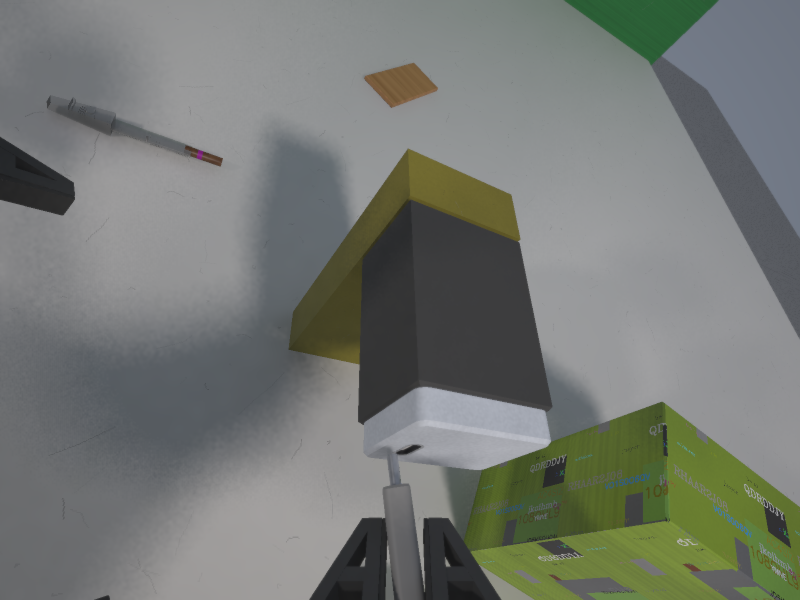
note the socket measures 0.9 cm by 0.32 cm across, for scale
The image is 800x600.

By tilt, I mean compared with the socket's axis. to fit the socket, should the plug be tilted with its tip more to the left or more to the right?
right

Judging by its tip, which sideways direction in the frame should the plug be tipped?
Right

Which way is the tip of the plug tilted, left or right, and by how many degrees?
Left, 6.5 degrees

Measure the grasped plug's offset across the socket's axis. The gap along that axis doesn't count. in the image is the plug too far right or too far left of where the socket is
too far left

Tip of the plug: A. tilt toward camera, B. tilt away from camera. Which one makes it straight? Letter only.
B
